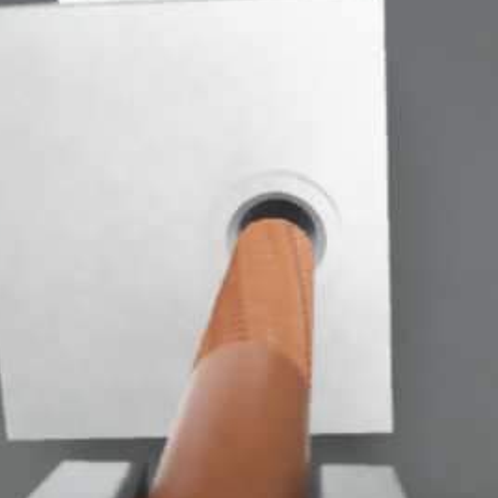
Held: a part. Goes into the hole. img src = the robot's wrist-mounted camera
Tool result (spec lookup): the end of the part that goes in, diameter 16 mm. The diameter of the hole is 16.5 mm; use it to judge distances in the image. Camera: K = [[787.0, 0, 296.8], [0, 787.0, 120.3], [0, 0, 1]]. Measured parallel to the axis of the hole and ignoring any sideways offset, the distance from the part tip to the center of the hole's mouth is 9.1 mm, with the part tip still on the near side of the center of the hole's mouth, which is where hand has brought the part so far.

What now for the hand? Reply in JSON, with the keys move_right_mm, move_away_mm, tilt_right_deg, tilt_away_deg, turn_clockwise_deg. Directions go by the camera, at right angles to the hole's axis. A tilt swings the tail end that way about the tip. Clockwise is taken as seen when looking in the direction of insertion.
{"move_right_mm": 0.0, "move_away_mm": -0.2, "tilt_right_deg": 0, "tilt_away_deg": 0, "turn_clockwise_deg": 0}
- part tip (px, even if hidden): (273, 257)
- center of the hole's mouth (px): (276, 240)
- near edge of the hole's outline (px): (283, 201)
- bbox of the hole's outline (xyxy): [235, 201, 316, 279]
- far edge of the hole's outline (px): (269, 278)
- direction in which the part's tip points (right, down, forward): [0.03, -0.16, 0.99]
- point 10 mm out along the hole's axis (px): (273, 257)
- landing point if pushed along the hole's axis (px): (276, 241)
